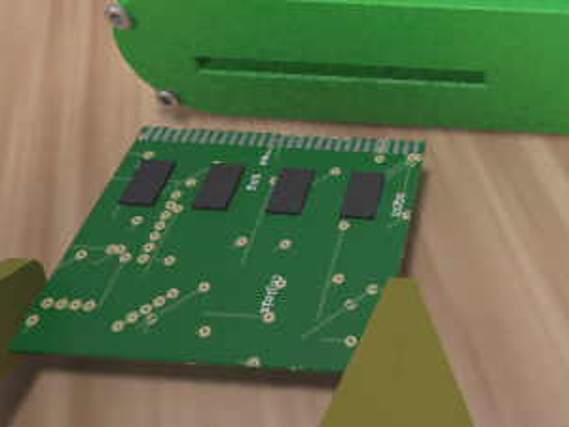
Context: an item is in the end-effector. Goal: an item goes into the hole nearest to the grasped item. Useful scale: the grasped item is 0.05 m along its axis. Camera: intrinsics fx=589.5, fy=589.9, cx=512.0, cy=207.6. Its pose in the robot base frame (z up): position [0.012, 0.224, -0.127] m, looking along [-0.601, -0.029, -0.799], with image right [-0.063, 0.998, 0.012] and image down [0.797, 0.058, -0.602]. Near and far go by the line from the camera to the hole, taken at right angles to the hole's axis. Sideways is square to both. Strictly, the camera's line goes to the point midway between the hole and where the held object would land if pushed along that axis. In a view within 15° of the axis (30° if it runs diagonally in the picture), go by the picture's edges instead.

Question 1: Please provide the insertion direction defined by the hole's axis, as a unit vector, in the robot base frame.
[-1.00, 0.00, 0.00]

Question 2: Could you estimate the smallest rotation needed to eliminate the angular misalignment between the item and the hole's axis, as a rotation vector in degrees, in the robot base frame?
[0, 0, 0]

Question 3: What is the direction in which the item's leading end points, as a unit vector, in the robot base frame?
[-1.00, 0.00, 0.00]

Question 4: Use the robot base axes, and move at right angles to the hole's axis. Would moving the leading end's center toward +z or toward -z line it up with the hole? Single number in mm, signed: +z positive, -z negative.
7.7

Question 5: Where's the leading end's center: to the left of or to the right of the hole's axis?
Left

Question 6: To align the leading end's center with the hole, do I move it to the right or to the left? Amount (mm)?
5.6 mm right

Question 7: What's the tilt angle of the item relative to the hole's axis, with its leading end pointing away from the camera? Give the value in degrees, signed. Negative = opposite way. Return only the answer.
0

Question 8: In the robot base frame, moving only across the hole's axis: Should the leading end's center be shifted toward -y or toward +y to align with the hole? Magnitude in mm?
10.6 mm +y

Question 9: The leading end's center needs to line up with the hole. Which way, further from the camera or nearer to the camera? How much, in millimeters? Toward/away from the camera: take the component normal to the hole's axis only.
11.8 mm nearer

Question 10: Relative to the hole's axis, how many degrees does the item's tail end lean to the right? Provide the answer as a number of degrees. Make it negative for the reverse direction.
0

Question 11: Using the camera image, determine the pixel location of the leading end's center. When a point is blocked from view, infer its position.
x=284, y=135

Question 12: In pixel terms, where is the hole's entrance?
x=339, y=72

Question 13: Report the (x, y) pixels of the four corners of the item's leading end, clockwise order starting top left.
x=148, y=125, x=420, y=140, x=421, y=145, x=151, y=131

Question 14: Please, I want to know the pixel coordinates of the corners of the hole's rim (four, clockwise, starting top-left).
x=193, y=58, x=484, y=73, x=484, y=86, x=200, y=71

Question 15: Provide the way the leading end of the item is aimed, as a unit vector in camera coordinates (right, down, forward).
[0.06, -0.80, 0.60]

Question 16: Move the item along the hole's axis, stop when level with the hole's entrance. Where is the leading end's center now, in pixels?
x=300, y=97

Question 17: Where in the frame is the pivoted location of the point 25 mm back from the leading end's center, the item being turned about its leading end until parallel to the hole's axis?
x=244, y=233
